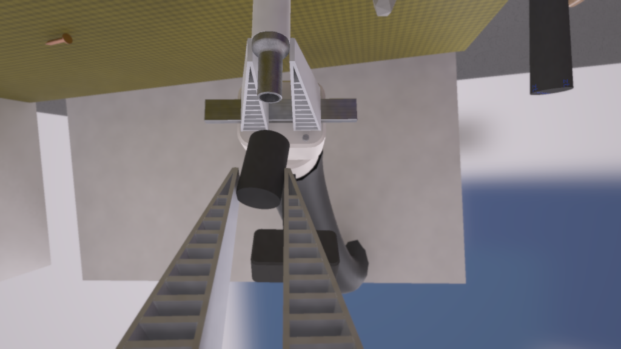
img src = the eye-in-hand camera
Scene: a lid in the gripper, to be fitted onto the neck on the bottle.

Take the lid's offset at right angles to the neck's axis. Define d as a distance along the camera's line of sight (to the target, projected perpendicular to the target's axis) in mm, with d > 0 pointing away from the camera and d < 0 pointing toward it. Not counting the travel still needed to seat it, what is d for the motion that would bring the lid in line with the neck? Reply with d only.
2
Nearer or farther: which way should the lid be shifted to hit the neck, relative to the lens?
Farther
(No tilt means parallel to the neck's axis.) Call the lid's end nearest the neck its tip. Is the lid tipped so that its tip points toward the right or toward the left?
Its tip points toward the right.
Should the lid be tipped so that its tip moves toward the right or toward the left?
Its tip should move toward the left.
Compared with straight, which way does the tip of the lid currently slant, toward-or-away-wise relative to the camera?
Away from the camera
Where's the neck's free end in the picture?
(269,98)
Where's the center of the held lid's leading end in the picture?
(269,142)
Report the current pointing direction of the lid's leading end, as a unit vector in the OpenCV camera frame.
[0.11, -0.85, 0.52]
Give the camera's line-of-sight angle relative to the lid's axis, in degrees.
54°
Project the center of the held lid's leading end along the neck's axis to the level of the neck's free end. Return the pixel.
(270,96)
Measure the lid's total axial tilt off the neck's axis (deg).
21°
